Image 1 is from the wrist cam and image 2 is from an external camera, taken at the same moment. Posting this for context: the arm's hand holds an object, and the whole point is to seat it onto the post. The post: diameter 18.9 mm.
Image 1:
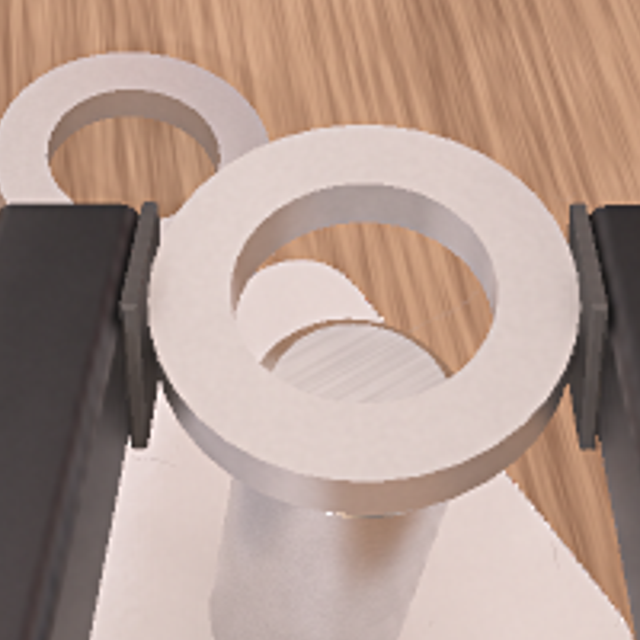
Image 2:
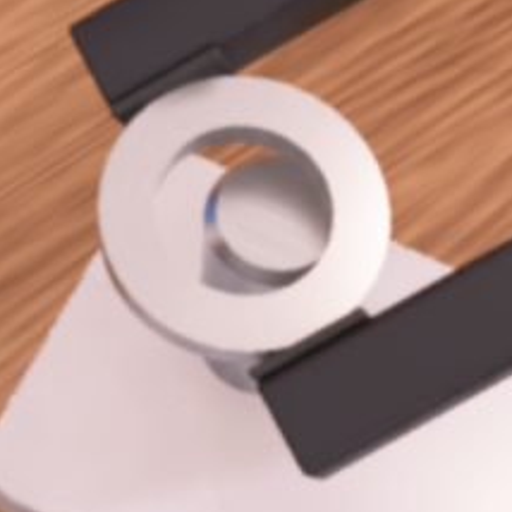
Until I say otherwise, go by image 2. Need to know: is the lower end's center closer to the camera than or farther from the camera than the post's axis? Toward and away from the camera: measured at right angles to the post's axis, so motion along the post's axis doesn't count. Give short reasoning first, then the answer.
Image 2: lower end at [239, 224], post at [279, 213]
Image 1: lower end at [363, 325], post at [361, 404]
Let g be the gap along the axis, d the offset away from image 2's camera, and s the offset to the right in image 2
s ≈ -4.7 mm
In image 2 it looks -2.0 mm out along the axis: 0.46 g + 0.89 d + 0.02 s = -2.0
In image 1 it looks 6.2 mm out along the axis: 0.54 g - 0.31 d - 0.78 s = 6.2
Solving: g = 2.7 mm, d = -3.5 mm
Answer: closer
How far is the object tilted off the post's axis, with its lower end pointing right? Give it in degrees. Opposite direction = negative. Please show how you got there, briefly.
Lower end at [239, 224]
10 mm back along its center line: [249, 195]
If it were straight, that would be at [243, 185]
The difference has a component of 7.3 px right
At about 8.54 px/mm, that's 7.3 / 8.54 = 0.9 mm
Its top leans asin(0.9 / 10) = 5° that way, so its lower end points left
Answer: -5
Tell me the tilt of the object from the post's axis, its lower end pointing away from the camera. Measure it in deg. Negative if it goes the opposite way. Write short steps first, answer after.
If it were straight, the object would be seen about 27° from end-on
It's seen about 21° from end-on
Its top leans 27 - 21 = 6° closer to the camera, so its lower end points farther from the camera
Answer: +6
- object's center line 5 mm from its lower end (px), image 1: [363, 290]
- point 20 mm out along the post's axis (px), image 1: [400, 259]
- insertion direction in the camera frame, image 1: [-0.14, 0.68, 0.72]
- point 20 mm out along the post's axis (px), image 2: [290, 132]
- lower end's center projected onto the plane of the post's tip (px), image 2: [238, 233]
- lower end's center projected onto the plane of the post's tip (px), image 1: [359, 343]
